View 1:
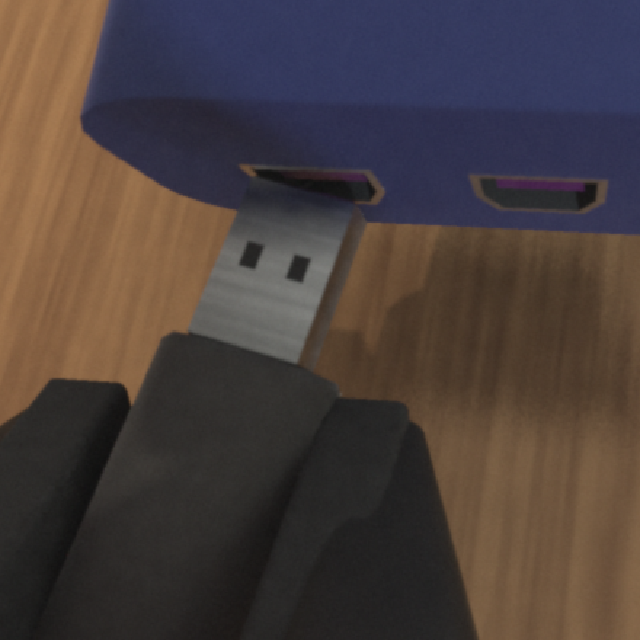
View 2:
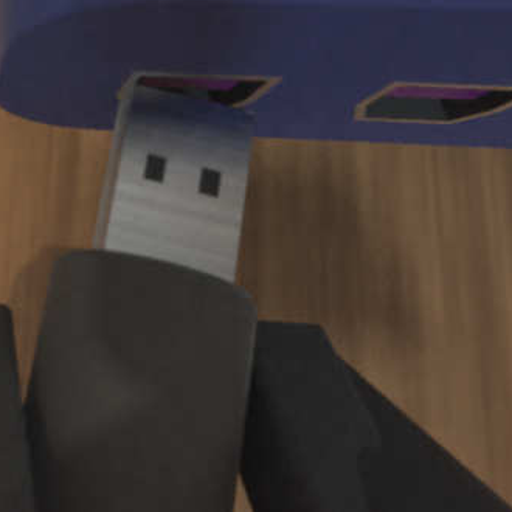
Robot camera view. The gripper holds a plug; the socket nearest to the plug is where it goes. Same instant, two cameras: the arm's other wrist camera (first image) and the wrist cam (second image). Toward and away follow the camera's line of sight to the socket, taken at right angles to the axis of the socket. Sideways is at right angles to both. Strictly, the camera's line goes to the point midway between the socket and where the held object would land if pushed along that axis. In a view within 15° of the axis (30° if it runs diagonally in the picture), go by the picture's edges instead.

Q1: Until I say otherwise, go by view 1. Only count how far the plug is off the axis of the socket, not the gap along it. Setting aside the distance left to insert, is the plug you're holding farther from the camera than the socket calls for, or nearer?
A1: Farther
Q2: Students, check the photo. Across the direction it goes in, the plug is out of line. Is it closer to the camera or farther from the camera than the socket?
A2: Farther
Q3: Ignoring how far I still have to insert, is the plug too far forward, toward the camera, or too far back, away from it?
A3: It's too far back.
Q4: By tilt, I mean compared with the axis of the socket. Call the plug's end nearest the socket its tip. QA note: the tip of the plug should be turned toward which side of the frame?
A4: Left
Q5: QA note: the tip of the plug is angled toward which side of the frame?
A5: Right
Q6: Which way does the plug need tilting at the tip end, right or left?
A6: Left
